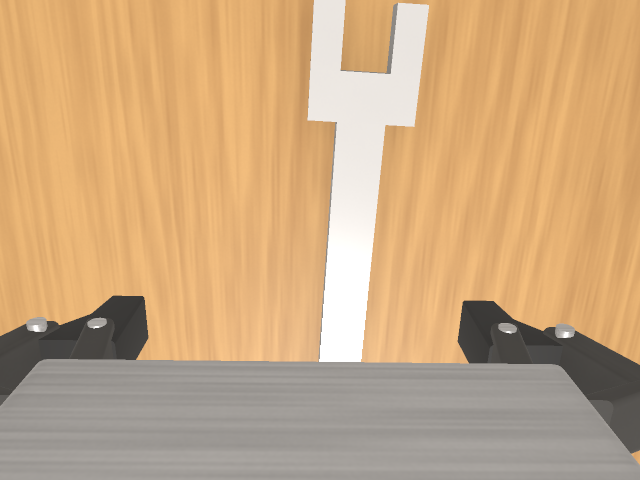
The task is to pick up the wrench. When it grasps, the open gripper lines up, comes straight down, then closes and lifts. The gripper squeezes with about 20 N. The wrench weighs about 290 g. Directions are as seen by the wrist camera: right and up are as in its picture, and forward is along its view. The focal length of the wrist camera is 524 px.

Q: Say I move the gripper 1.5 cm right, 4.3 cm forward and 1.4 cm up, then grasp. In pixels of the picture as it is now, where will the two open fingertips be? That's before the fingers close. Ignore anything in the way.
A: (223, 263) and (468, 266)

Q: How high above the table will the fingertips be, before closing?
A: 0.7 cm

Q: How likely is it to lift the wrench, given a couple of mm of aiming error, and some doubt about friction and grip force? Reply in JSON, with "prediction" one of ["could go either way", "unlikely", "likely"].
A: {"prediction": "likely"}
